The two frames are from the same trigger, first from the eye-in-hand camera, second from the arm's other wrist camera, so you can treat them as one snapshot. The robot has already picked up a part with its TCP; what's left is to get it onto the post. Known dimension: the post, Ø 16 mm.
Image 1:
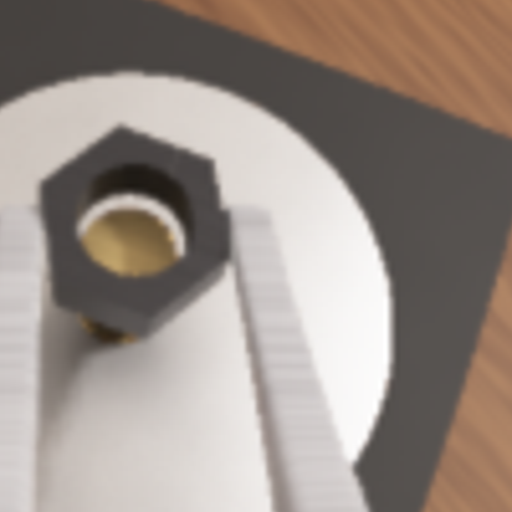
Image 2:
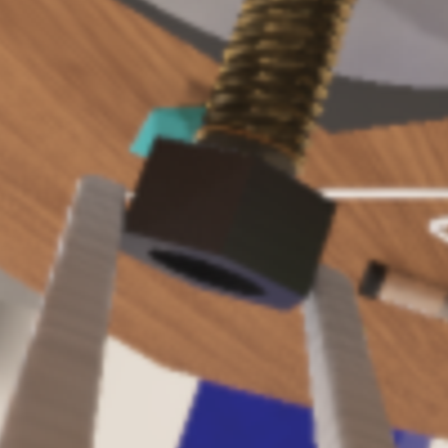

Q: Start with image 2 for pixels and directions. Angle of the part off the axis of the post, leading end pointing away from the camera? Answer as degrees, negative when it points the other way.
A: -2
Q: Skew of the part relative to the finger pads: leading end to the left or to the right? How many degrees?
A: 0°
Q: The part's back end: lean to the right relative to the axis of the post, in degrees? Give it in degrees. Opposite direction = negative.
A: -1
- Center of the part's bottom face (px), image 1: (129, 247)
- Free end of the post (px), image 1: (128, 253)
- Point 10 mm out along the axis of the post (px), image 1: (132, 235)
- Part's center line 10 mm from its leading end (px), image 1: (133, 226)
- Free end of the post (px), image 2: (247, 157)
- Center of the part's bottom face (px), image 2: (239, 180)
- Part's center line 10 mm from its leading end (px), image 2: (215, 248)
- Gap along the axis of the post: 3.4 mm
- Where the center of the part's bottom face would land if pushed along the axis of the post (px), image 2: (247, 157)
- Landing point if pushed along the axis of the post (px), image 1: (128, 253)
